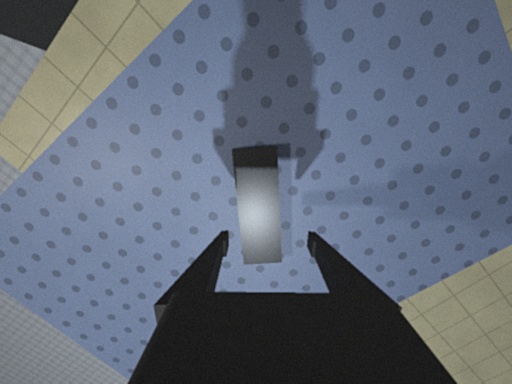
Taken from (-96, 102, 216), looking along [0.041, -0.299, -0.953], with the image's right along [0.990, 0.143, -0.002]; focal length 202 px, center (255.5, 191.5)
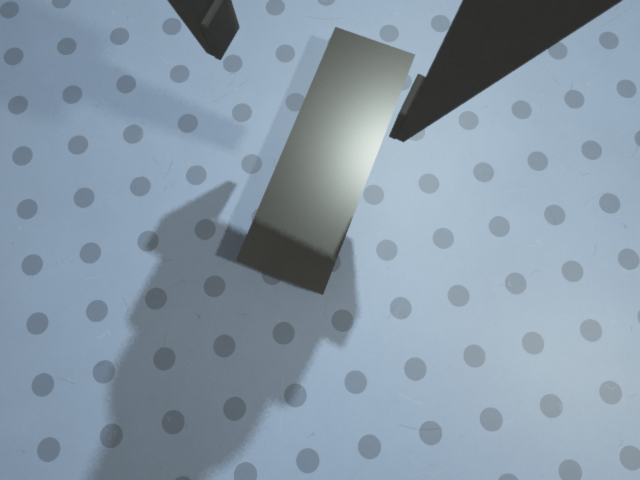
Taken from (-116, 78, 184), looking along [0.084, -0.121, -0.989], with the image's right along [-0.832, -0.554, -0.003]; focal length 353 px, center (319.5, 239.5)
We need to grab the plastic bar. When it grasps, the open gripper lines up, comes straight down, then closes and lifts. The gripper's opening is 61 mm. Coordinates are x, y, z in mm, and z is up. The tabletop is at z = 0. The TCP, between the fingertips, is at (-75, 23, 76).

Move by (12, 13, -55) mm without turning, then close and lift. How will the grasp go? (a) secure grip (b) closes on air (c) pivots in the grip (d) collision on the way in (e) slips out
b

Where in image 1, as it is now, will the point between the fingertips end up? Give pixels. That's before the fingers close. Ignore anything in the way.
(278, 200)
